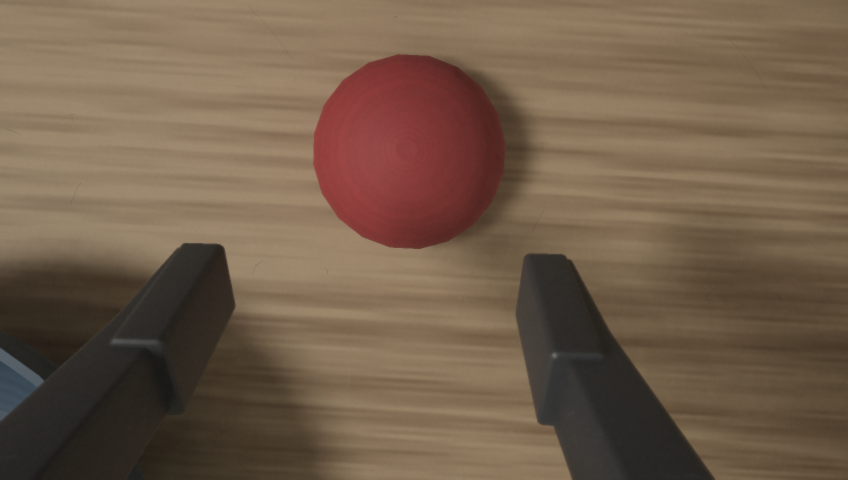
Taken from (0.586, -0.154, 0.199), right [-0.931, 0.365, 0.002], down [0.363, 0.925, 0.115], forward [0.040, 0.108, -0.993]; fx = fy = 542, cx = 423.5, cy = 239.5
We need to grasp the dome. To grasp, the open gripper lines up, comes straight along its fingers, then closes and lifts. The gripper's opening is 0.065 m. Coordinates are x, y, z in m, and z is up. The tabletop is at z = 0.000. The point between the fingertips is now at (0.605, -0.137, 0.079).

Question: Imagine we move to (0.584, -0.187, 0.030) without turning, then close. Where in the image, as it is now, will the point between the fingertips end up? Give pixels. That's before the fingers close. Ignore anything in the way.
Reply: (390, 75)

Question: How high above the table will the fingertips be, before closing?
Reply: 0.030 m

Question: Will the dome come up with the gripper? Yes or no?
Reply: No

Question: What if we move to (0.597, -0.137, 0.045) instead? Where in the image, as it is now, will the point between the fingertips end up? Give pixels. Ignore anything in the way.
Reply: (409, 249)

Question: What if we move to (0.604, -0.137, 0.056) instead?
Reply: (383, 264)

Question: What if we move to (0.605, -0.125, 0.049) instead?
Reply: (399, 298)

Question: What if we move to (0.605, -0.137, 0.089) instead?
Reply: (371, 290)

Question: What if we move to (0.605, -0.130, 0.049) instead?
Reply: (392, 280)

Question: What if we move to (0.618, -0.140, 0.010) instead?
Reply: (352, 250)

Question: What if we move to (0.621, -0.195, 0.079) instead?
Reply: (200, 59)
